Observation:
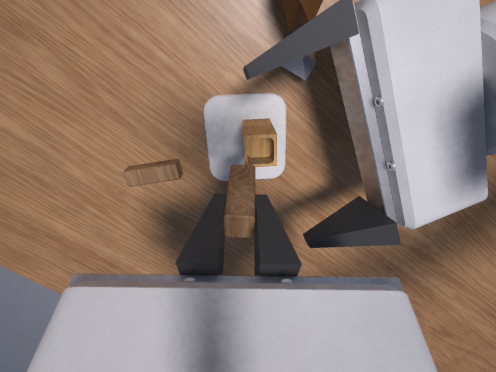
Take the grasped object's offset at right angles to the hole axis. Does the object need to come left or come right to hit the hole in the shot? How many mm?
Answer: Right, 12.3 mm

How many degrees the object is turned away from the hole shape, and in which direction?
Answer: 4° clockwise

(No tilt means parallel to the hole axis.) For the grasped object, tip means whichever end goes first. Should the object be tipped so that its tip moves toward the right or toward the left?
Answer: Its tip should move toward the left.

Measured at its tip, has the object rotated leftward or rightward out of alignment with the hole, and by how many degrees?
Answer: Rightward, 4°

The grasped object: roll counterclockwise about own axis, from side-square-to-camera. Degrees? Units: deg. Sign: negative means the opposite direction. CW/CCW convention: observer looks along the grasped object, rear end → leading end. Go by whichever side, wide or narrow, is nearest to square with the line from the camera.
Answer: 2

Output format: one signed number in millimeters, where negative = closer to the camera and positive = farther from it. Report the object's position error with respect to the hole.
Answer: 9.8

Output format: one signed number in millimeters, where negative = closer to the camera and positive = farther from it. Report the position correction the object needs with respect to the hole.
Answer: -9.8

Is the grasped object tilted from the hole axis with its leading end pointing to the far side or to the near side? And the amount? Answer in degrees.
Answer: Near side, 12°

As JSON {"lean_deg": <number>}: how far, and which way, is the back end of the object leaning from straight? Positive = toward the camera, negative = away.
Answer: {"lean_deg": -12}

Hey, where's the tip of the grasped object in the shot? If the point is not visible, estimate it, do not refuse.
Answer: (242, 174)

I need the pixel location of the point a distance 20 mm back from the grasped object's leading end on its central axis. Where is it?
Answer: (241, 195)

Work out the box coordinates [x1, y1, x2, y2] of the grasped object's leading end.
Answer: [231, 164, 254, 183]

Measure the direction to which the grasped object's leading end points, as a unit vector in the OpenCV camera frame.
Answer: [0.03, -0.61, 0.79]

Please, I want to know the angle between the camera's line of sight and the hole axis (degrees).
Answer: 18°

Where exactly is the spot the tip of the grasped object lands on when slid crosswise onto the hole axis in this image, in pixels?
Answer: (261, 156)

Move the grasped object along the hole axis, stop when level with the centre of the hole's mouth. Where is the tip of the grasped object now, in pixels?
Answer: (242, 168)

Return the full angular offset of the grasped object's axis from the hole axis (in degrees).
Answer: 13°

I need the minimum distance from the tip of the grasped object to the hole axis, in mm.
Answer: 15.7 mm
